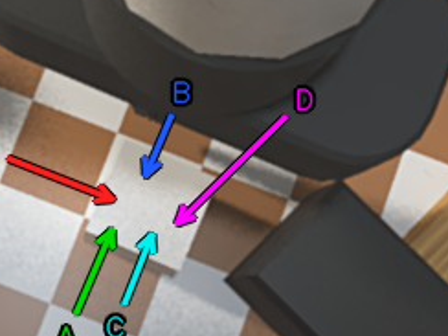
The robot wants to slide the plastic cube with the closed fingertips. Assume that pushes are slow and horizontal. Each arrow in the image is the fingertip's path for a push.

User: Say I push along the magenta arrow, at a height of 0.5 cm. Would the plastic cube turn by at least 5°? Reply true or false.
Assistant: true
